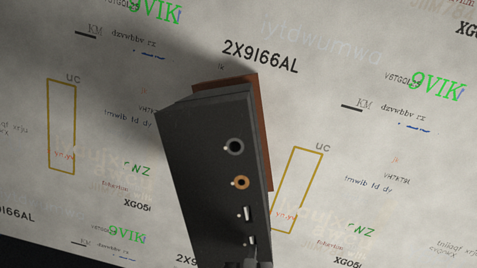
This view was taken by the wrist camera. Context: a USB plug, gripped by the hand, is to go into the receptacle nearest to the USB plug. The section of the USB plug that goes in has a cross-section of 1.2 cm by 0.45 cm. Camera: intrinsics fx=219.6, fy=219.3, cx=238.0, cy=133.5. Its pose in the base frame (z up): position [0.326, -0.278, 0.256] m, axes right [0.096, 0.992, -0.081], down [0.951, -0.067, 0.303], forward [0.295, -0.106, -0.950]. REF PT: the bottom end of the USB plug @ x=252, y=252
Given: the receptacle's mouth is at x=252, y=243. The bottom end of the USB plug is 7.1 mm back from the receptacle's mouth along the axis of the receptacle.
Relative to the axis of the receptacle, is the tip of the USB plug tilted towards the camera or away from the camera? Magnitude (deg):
Away, 3.7°
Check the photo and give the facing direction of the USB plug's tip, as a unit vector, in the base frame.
[0.07, 0.08, -0.99]
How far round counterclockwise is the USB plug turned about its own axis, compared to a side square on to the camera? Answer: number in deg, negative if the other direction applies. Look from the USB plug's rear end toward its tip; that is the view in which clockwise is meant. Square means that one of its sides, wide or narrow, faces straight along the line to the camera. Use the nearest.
+4.9
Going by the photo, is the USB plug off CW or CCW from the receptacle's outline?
It's off 9.7° CW.
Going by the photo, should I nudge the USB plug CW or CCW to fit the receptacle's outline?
Nudge it 9.7° CCW.
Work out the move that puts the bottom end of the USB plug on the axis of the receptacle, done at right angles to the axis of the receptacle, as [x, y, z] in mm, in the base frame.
[0.5, -0.1, 0.0]
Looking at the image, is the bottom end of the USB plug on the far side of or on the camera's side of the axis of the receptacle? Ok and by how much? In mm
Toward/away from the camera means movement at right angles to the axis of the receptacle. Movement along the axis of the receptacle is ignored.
Camera's side, 0.5 mm
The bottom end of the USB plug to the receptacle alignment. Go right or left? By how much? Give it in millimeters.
Left, 0.1 mm
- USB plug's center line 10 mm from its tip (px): x=251, y=265
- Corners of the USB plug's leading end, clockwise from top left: x=249, y=243, x=256, y=244, x=256, y=260, x=248, y=259
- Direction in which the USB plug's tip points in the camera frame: [0.16, -0.24, 0.96]
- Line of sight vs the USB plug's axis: 42.4°
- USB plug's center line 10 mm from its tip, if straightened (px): x=252, y=266
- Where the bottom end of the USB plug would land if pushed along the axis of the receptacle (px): x=253, y=243
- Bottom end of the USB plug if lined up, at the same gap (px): x=252, y=252
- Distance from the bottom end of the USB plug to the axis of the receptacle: 0.5 mm
